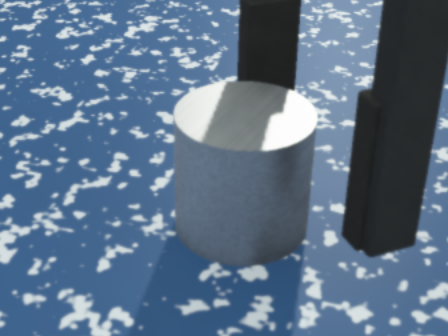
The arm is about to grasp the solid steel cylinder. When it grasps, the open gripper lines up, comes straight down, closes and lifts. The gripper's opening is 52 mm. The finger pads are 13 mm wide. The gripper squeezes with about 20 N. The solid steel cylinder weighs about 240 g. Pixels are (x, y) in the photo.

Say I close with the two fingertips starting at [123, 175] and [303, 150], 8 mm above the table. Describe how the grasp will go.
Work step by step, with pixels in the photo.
Way in: clear.
The fingers overlap it by 25 mm from their tips.
They only catch its edge, so the first finger pushes it aside.
Answer: A finger catches its edge, and pushes it aside.
